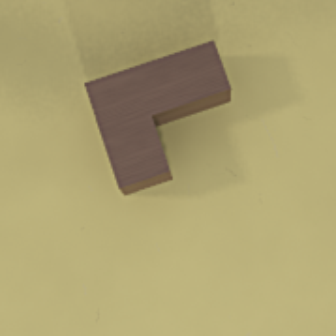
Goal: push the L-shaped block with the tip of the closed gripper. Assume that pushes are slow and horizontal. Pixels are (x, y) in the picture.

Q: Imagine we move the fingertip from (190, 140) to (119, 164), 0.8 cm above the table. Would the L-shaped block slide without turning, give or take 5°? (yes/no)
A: no
